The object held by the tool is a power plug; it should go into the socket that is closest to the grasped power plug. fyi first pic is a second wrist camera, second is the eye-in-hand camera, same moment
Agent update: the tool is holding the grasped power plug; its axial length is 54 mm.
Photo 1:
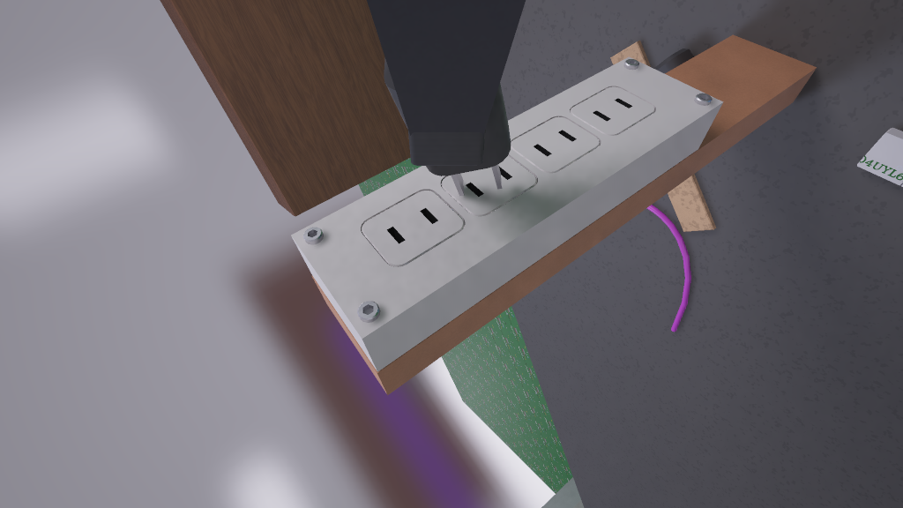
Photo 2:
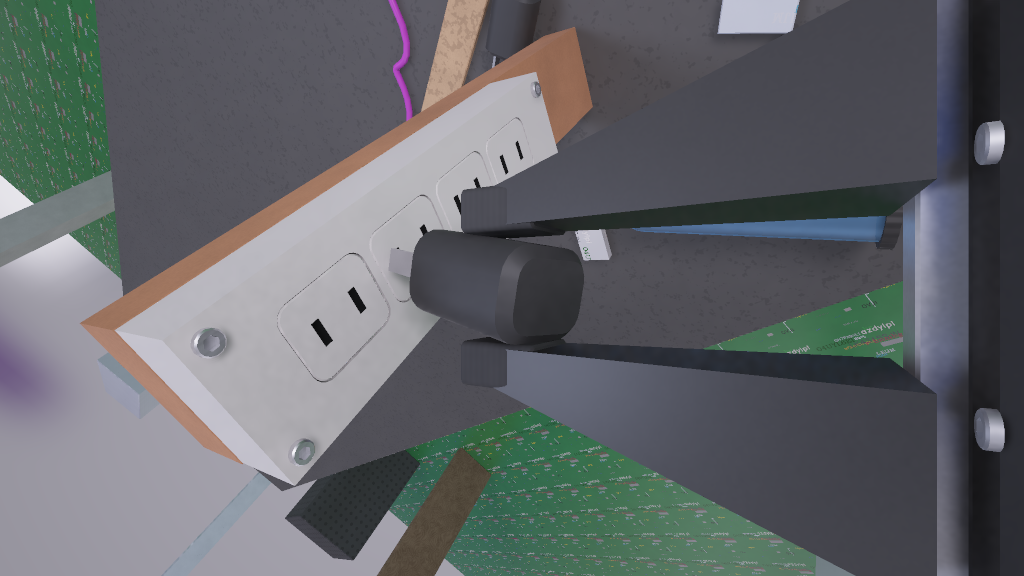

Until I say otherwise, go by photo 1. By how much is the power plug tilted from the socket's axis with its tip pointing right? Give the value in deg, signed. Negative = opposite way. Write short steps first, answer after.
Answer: Tip at (480, 185)
10 mm back along its center line: (474, 166)
If it were straight, that would be at (480, 162)
The difference has a component of 6.6 px left
At about 3.2 px/mm, that's 6.6 / 3.2 = 2.1 mm
Its back end leans asin(2.1 / 10) = 12° that way, so its tip points right
Answer: 12
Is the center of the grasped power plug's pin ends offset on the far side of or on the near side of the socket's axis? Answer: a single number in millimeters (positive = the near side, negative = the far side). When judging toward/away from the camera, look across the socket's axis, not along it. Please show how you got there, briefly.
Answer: Photo 1: tip at (480, 185), socket at (489, 181)
Photo 2: tip at (411, 260), socket at (414, 247)
Let g be the gap along the axis, d the offset away from photo 1's camera, and s the offset to the right in photo 1
s ≈ -2.9 mm
In photo 1 it looks -1.5 mm out along the axis: 0.73 g + 0.69 d + 0.01 s = -1.5
In photo 2 it looks 3.7 mm across the axis (down is positive): -0.99 d + 0.16 s = 3.7
Solving: g = 2.0 mm, d = -4.2 mm
Answer: 4.2
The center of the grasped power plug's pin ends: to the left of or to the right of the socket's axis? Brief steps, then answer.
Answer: Tip at (480, 185), socket at (489, 181)
Gap along the axis ≈ 2.0 mm
Pushed straight in, it lands at (480, 189)
Its miss has a component of 8.5 px left
Scale that way ≈ 2.96 px/mm
Offset = 8.5 / 2.96 = 2.9 mm
Answer: left
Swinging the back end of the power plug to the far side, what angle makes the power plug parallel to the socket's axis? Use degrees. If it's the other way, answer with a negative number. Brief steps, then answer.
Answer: Tip at (480, 185)
10 mm back along its center line: (474, 166)
If it were straight, that would be at (480, 162)
The difference has a component of 3.6 px to the near side
At about 2.16 px/mm, that's 3.6 / 2.16 = 1.7 mm
Its back end leans asin(1.7 / 10) = 10° that way, so its tip points to the far side
Answer: 10
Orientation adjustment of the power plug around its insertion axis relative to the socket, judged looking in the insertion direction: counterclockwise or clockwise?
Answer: counterclockwise
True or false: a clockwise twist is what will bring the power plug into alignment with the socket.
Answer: False
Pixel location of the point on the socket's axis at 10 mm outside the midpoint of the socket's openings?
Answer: (490, 158)
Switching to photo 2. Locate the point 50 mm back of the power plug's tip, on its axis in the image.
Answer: (537, 294)
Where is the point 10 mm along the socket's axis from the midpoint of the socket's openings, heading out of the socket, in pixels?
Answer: (440, 247)
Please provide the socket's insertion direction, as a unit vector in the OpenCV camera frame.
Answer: [-0.83, -0.03, 0.55]
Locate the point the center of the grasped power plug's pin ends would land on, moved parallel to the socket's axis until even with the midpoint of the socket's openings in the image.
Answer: (406, 260)
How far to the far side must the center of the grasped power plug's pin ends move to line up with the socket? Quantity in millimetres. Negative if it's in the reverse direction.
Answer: 3.4
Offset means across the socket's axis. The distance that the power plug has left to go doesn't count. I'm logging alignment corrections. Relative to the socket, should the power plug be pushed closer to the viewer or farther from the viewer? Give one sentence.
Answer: It should be pushed farther from the viewer.
